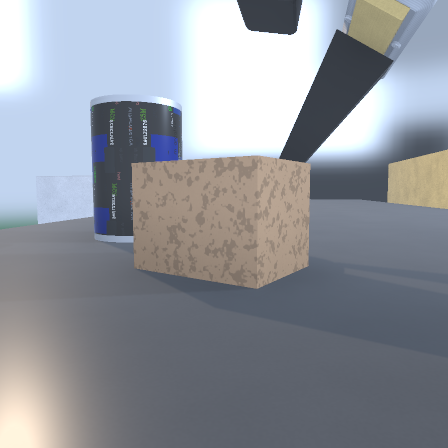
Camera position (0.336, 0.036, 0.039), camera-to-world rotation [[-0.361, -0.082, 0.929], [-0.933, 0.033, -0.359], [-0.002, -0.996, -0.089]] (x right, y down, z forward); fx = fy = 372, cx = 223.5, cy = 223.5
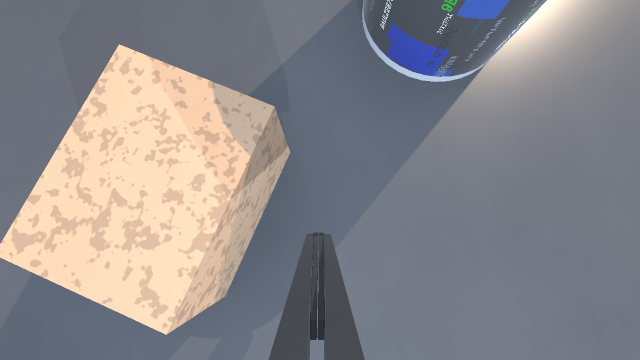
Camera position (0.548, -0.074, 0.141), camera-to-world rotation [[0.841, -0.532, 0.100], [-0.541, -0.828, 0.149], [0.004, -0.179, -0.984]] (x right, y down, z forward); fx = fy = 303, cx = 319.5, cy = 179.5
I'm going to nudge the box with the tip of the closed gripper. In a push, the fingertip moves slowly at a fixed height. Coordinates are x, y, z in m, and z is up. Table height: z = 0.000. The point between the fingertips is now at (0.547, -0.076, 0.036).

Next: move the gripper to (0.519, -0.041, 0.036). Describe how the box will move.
It slides along with almost no turn.
